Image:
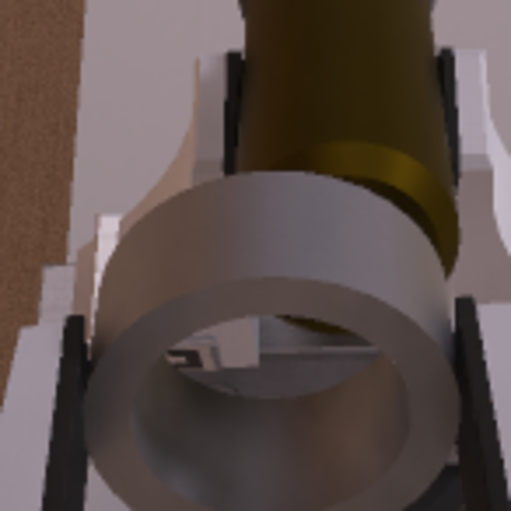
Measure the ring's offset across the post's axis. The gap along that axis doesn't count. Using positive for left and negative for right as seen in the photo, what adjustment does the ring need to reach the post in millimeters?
-6.3 mm
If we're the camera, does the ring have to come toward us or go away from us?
away from us
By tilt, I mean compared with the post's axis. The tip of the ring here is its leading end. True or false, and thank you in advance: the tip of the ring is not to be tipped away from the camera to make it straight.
False
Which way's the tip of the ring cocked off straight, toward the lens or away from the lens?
Toward
